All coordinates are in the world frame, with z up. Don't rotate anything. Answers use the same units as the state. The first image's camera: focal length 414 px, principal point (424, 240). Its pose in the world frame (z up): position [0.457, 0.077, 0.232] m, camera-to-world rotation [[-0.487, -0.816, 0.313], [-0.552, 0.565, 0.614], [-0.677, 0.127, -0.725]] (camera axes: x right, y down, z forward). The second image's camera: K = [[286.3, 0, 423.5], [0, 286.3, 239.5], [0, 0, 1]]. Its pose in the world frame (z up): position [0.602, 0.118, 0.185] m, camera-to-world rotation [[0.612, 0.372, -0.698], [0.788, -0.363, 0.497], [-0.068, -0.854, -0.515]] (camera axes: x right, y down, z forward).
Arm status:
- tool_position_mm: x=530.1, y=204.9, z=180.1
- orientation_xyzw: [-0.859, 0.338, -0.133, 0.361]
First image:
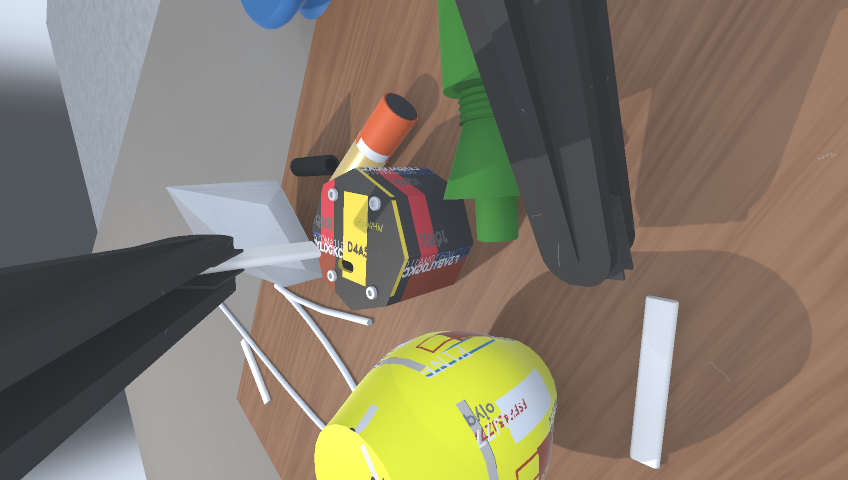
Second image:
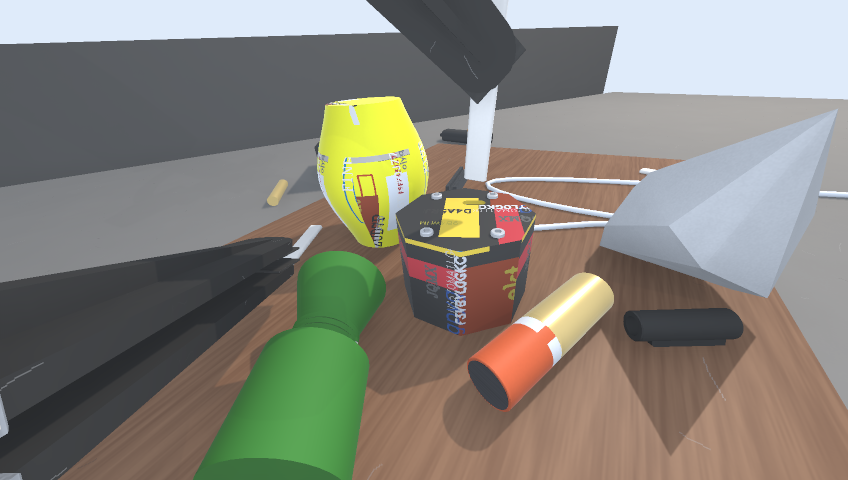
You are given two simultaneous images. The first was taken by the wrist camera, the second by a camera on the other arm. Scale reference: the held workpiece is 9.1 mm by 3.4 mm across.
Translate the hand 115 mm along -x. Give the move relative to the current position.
x=-115.0, y=0.0, z=0.0
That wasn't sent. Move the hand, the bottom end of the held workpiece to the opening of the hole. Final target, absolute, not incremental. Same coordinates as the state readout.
x=523.6, y=211.5, z=165.8
